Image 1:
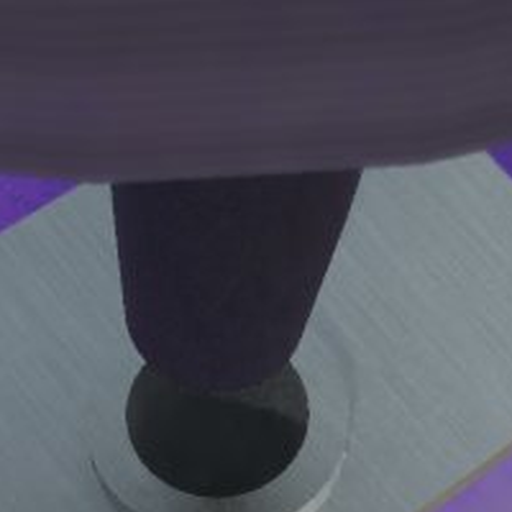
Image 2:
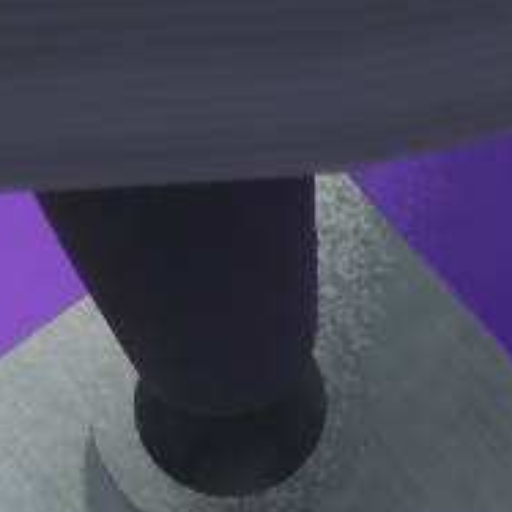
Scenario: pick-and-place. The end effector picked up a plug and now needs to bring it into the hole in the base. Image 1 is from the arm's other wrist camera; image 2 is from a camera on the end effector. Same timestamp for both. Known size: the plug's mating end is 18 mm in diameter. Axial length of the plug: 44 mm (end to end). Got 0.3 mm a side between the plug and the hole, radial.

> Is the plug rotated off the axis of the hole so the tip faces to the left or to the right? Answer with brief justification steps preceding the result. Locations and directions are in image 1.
Tip at (215, 308)
20 mm back along its center line: (230, 196)
If it were straight, that would be at (211, 186)
The difference has a component of 18.3 px to the right
At about 13.2 px/mm, that's 18.3 / 13.2 = 1.4 mm
Its rear end leans asin(1.4 / 20) = 4° that way, so its tip points to the left
Answer: Left
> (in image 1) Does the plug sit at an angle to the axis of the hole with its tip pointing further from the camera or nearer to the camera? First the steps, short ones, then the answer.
If it were straight, the plug would be seen about 28° from end-on
It's seen about 26° from end-on
Its rear end leans 28 - 26 = 2° nearer to the camera, so its tip points further from the camera
Answer: Further
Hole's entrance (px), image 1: (217, 411)
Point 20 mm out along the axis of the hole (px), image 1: (214, 321)
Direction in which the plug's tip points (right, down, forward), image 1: [-0.13, 0.40, 0.91]
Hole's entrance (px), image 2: (230, 402)
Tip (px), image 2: (220, 324)
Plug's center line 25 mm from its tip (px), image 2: (182, 188)
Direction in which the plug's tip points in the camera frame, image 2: [0.09, 0.34, 0.93]
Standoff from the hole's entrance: 22.4 mm
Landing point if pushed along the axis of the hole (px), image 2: (228, 403)
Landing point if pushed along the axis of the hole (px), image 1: (219, 411)
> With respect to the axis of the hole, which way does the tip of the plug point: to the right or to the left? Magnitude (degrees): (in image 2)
Right, 4°
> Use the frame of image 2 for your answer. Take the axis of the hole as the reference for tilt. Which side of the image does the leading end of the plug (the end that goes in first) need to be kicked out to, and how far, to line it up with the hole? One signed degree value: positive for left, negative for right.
4°
